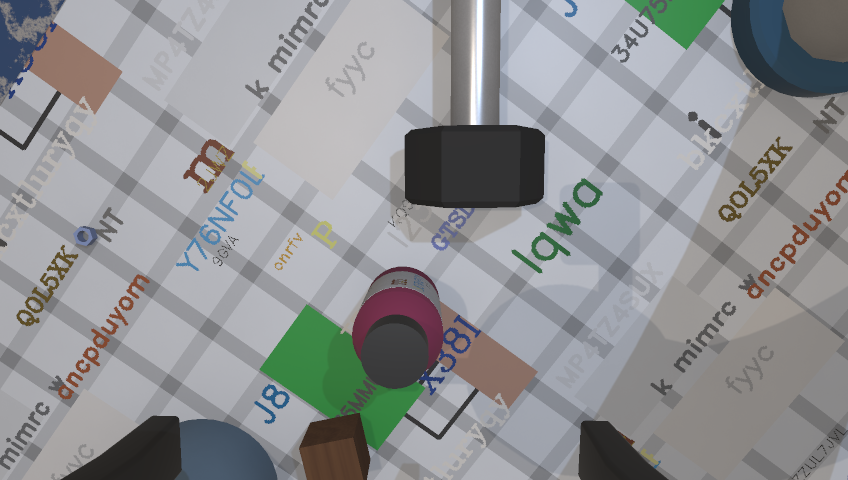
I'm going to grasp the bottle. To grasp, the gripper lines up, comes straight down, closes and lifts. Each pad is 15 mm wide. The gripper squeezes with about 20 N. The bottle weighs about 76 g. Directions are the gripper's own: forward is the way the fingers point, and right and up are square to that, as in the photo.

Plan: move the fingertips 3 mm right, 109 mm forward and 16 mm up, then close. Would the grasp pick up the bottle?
No

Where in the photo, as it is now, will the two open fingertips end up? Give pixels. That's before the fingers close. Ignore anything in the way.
[294, 286] and [519, 289]

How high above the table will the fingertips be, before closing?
68 mm

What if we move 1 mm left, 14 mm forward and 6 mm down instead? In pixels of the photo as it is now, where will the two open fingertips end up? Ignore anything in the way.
[199, 438] and [560, 443]

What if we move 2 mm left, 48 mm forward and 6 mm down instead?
[237, 389] and [531, 393]

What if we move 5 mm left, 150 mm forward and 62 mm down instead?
[298, 412] and [484, 415]
